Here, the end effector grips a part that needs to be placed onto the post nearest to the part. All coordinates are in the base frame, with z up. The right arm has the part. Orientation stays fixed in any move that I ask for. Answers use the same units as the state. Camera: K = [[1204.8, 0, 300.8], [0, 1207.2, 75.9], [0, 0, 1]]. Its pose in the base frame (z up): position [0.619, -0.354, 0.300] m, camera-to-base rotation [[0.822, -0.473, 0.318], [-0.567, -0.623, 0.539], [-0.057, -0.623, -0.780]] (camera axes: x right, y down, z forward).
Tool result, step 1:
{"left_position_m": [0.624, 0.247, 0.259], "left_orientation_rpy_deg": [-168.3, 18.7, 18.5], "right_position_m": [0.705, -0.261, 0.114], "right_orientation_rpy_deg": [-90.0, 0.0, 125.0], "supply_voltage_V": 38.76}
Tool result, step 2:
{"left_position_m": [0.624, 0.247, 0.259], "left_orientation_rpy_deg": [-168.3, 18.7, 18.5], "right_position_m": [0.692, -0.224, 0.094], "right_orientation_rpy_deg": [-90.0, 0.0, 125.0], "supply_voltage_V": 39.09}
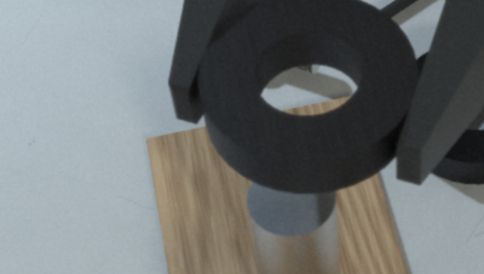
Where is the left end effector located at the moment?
[0.624, 0.247, 0.259]

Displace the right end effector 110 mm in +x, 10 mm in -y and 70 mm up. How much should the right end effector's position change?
[0.110, -0.010, 0.070]

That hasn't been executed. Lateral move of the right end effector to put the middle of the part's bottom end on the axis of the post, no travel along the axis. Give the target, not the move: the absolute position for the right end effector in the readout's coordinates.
[0.686, -0.221, 0.094]
